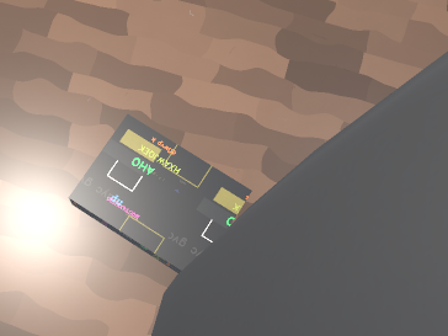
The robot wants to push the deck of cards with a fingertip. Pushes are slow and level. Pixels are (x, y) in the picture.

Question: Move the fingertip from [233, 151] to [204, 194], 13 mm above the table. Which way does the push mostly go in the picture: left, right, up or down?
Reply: down

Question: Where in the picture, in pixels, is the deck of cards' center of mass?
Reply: [160, 197]

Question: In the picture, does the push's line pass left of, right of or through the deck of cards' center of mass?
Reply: Right of it

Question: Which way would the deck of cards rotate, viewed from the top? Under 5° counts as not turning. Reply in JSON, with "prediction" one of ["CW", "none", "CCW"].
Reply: {"prediction": "CW"}
